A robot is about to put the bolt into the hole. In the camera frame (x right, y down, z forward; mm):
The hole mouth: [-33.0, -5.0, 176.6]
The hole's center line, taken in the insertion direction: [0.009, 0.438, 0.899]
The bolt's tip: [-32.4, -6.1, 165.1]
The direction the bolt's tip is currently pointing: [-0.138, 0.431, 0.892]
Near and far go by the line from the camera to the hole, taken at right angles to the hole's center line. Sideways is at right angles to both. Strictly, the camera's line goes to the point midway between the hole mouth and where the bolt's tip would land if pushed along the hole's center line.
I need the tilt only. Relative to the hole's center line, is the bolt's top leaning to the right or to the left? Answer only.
Right
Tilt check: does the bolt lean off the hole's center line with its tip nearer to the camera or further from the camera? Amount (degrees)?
3° further
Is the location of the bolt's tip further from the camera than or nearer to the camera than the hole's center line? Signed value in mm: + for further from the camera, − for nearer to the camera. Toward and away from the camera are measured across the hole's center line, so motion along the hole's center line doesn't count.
-4.0
